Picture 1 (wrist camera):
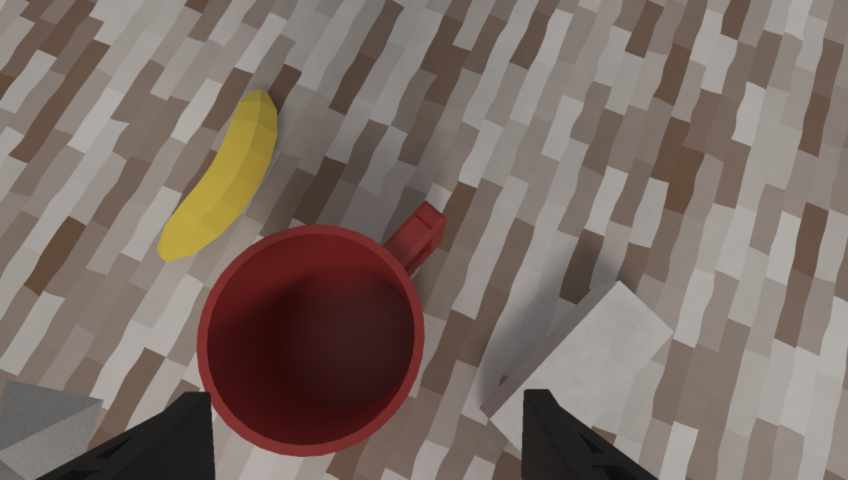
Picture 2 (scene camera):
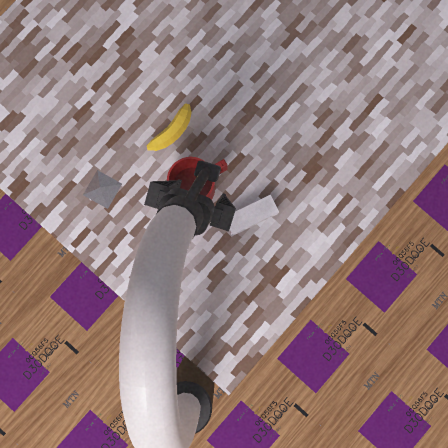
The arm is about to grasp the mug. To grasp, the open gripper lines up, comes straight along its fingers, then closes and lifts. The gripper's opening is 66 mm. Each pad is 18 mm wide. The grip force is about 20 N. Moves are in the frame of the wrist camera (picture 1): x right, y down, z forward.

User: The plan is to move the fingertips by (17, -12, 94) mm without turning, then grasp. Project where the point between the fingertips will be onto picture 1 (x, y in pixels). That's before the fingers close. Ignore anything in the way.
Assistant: (434, 309)

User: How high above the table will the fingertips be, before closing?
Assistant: 45 mm

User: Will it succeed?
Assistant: Yes.
